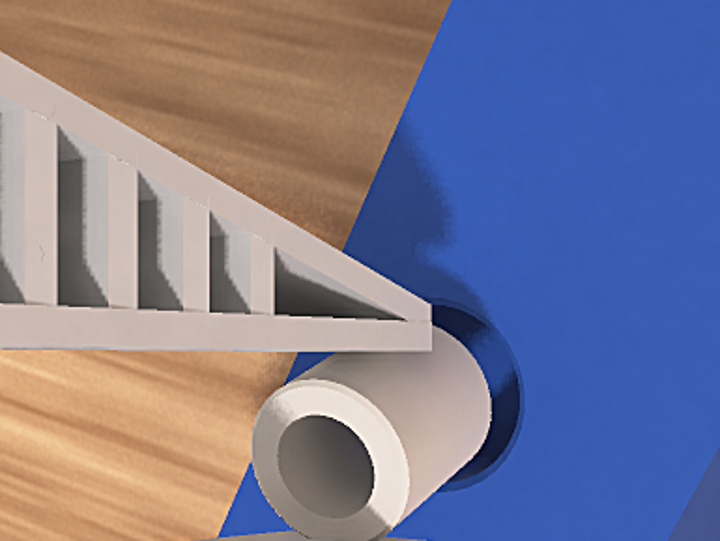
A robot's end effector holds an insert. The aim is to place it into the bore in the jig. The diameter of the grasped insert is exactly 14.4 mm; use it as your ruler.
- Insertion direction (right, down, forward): [0.47, -0.13, 0.87]
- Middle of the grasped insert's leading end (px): (415, 398)
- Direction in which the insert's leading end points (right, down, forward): [0.48, -0.31, 0.82]
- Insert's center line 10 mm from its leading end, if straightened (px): (364, 415)
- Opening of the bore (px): (432, 395)
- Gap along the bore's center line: 9 mm
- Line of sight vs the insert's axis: 33 degrees
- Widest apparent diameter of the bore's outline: 181 px
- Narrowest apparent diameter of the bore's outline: 162 px
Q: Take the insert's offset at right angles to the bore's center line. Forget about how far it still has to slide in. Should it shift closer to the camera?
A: No
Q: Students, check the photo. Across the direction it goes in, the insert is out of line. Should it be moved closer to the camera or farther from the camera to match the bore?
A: Farther
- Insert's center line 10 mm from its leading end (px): (363, 437)
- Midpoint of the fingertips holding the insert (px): (367, 443)
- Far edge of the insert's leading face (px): (351, 419)
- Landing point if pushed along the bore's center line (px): (455, 384)
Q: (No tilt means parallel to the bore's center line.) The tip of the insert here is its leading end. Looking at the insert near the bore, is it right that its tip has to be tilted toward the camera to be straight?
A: No
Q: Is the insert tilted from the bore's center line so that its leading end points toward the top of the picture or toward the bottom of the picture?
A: Up
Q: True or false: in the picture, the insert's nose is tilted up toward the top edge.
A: True
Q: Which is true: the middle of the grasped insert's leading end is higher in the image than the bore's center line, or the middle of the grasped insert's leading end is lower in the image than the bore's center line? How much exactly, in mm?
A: 0 mm
